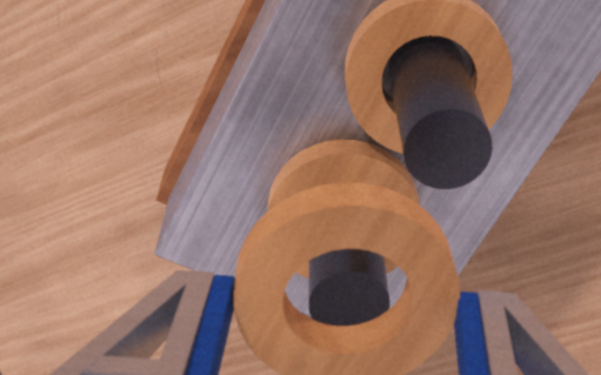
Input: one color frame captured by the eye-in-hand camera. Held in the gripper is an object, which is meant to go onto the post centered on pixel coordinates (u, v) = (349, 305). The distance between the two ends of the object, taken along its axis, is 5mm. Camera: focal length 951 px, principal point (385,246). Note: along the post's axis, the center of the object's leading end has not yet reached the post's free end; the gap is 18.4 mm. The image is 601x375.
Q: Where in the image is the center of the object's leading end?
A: (345,276)
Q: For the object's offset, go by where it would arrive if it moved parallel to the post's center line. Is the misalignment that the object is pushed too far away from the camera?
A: No
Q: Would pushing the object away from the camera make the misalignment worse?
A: No
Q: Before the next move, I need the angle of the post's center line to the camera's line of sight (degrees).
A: 35.8°
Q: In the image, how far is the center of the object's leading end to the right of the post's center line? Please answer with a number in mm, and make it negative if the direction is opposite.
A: -0.3
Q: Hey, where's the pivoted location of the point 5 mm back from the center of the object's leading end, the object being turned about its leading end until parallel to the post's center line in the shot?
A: (346,302)
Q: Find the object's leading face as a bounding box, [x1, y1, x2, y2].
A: [235, 181, 451, 360]
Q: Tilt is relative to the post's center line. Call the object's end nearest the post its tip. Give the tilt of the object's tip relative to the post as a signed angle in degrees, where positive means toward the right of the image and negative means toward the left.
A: -1.7°
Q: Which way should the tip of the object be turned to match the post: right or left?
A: Right
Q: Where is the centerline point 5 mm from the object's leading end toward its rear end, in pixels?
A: (348,302)
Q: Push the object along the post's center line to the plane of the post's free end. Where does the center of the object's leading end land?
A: (340,196)
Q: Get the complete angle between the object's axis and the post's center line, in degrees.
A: 1.8°
